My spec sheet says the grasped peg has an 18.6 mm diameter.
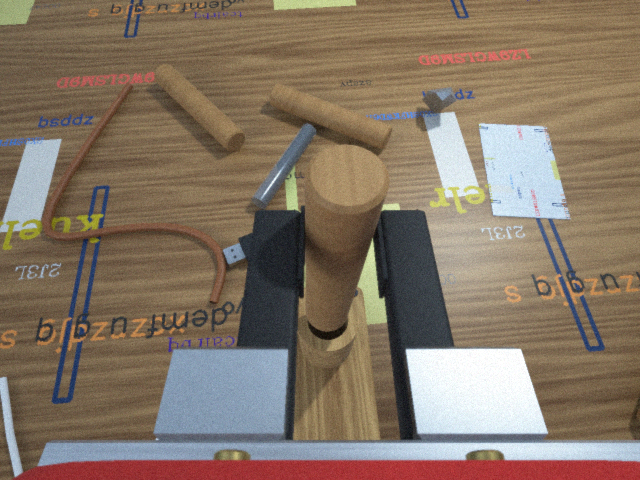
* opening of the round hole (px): (327, 319)
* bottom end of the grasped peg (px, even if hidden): (326, 310)
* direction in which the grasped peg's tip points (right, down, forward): [-0.03, 0.46, 0.89]
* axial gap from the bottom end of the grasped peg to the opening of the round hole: 0.010 m
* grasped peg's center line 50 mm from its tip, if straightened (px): (329, 265)
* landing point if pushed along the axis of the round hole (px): (326, 317)

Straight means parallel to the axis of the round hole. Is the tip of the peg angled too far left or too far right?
Too far left

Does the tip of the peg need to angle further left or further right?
Further right

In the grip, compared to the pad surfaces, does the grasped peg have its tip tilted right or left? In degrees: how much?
left, 2°

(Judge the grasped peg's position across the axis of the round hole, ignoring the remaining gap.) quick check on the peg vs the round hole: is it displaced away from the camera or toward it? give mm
away from the camera, 1 mm

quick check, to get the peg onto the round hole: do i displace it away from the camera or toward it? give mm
toward the camera, 1 mm
